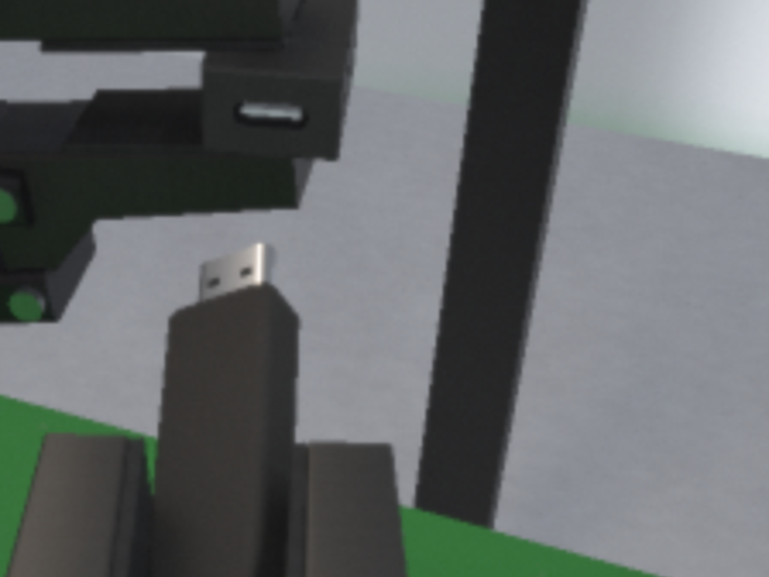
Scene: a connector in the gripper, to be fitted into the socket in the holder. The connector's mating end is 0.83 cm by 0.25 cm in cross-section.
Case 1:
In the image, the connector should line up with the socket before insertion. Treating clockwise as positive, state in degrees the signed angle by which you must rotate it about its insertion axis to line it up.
+28°
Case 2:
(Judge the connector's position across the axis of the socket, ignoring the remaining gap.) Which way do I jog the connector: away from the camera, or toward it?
toward
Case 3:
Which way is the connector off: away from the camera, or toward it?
away
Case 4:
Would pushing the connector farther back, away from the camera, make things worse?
Yes
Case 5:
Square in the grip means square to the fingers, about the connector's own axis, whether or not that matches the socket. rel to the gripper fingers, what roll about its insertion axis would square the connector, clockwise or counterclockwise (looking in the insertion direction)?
clockwise
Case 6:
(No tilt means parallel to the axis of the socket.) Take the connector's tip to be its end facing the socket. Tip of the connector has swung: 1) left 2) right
1
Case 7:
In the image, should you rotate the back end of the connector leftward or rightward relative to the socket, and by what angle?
Leftward, 8°
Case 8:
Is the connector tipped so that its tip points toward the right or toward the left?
Its tip points toward the left.
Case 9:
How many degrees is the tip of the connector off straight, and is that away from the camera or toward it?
15°, toward the camera
